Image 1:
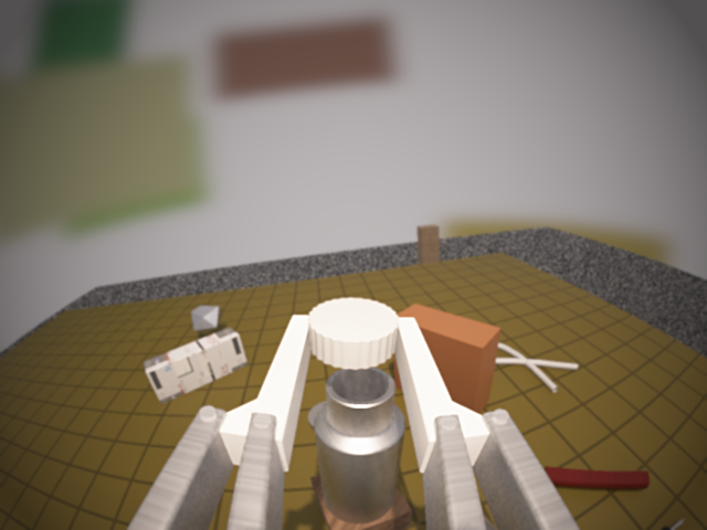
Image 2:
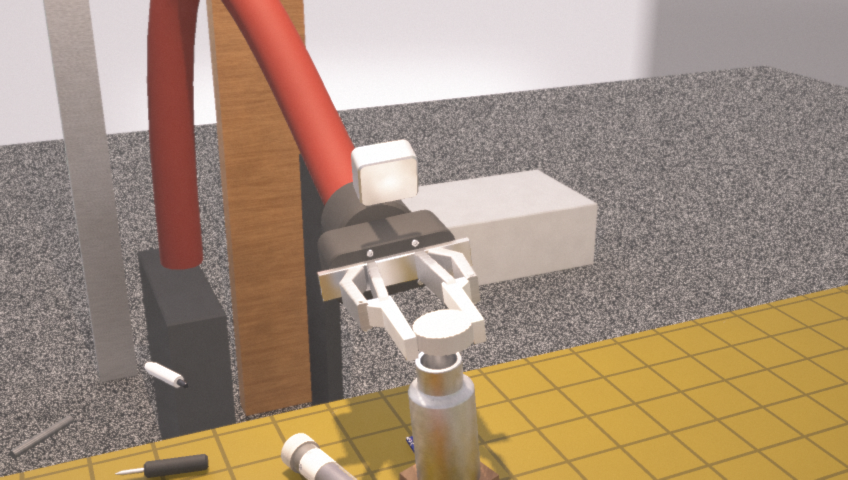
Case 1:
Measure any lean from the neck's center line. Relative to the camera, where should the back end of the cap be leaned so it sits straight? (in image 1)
Away from the camera

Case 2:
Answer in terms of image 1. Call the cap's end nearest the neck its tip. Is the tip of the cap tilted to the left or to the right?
The tip is tilted to the left.

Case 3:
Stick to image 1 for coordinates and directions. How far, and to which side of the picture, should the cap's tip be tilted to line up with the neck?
2° to the right

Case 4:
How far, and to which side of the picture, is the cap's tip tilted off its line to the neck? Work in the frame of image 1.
2° to the left

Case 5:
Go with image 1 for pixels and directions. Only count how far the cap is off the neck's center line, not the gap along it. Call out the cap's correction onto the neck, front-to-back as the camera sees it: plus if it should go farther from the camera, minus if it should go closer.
-7 mm

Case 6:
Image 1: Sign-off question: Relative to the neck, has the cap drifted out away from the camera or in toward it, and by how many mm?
Out away from the camera, 7 mm

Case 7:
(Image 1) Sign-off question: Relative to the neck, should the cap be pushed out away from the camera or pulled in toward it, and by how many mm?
In toward the camera, 7 mm

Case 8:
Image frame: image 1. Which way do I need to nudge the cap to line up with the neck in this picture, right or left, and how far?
Right, 3 mm
